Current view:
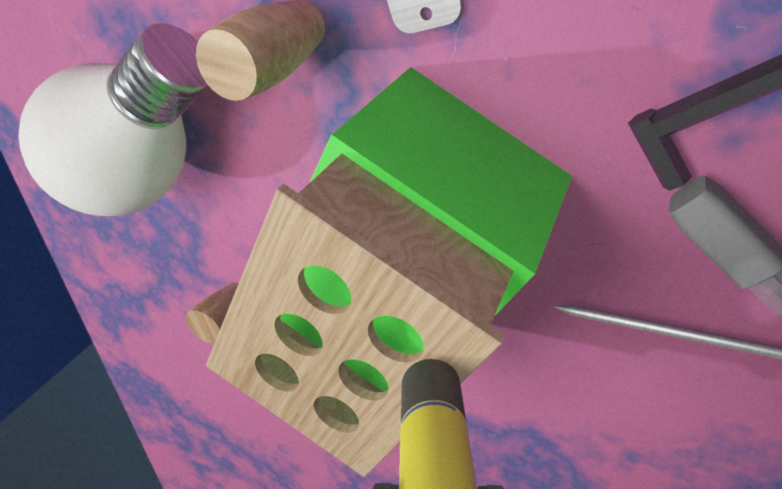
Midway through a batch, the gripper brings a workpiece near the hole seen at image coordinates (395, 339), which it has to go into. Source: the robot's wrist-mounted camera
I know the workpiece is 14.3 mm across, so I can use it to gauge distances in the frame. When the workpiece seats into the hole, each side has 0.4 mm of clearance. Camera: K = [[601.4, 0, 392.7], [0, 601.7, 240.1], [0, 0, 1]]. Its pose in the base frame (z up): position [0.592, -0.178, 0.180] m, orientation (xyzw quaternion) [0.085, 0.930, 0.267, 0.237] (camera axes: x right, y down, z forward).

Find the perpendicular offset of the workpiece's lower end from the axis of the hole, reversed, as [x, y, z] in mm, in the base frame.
[7.8, -10.9, 0.0]

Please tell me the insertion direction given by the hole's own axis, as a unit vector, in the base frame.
[0.00, 0.00, -1.00]
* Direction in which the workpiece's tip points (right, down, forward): [0.02, -0.30, 0.95]

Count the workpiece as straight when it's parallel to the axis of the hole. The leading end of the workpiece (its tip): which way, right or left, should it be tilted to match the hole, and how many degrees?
Right, 14°

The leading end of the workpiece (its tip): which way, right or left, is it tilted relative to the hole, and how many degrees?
Left, 14°

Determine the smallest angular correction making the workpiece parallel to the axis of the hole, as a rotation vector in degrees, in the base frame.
[-12, 26, 0]
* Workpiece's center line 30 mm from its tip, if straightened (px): (379, 488)
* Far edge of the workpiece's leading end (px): (420, 408)
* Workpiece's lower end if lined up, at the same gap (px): (390, 348)

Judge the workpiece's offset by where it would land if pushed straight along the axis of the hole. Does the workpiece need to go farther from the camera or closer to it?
Closer to the camera, by 4.2 mm.

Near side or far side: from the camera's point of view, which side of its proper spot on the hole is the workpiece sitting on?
Far side

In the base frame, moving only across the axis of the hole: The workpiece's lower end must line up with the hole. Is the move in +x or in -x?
+x

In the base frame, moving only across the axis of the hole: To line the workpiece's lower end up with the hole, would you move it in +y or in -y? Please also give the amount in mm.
-y, 10.9 mm

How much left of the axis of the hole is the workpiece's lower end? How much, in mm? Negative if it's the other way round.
-12.7

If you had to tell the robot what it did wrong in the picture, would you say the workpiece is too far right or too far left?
I'd say it's too far right.
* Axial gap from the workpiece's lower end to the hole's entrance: 3.3 mm
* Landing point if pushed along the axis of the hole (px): (435, 374)

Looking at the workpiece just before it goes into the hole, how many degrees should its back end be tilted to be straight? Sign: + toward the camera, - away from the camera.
-25°
